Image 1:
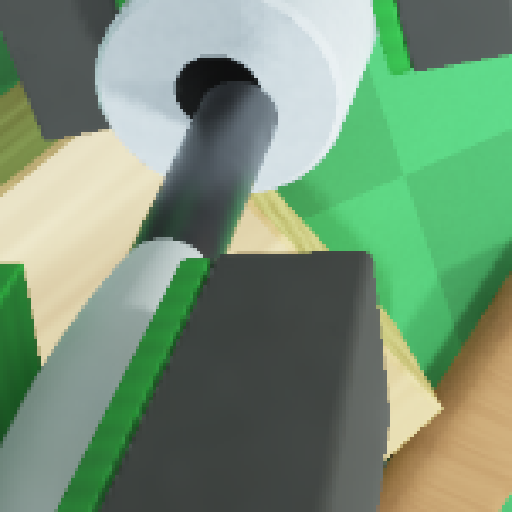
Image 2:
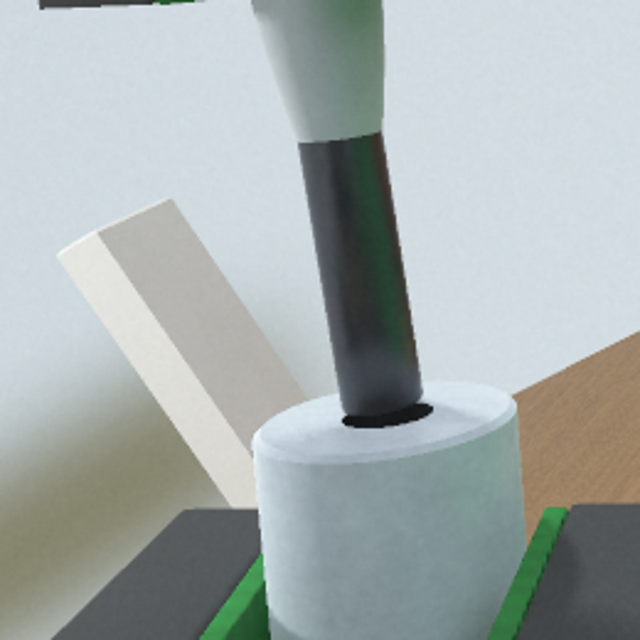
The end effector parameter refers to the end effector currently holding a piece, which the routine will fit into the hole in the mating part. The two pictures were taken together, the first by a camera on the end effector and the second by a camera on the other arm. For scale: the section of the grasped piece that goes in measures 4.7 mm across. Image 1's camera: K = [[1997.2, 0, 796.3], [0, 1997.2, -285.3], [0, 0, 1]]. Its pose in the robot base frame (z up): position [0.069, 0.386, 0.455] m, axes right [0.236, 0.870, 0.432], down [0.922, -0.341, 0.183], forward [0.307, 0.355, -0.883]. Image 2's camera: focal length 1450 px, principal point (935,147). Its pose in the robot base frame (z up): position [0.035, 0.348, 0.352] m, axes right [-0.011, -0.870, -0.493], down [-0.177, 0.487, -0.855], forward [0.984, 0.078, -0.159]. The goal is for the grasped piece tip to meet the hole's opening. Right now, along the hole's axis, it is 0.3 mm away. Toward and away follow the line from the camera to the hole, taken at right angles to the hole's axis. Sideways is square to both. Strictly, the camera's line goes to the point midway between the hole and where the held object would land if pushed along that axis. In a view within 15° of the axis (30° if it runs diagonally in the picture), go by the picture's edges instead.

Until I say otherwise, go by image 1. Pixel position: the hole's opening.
(218,93)
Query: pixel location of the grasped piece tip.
(239,114)
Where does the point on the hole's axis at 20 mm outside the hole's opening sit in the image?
(104,312)
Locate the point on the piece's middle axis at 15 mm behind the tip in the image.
(173,262)
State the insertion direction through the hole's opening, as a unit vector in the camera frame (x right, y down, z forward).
[0.01, -0.36, 0.93]
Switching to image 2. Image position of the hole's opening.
(387,414)
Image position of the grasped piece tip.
(383,403)
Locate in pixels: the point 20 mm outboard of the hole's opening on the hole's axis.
(360,77)
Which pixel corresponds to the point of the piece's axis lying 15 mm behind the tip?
(343,158)
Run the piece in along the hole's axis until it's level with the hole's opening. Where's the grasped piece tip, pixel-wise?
(383,407)
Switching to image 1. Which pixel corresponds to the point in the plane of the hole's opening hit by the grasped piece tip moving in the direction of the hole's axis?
(240,112)
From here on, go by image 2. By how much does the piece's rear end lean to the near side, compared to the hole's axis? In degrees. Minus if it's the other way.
1
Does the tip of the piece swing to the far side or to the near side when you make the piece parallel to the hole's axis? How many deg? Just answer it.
1° to the near side
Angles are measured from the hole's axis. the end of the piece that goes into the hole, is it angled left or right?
right
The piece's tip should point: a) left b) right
a
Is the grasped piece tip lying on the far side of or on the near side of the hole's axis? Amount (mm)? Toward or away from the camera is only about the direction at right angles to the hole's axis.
1.7 mm to the far side
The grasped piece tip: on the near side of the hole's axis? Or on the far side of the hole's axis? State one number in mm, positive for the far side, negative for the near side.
1.7
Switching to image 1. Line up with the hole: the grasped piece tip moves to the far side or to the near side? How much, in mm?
0.6 mm to the near side
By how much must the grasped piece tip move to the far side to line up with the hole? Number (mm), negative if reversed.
-0.6
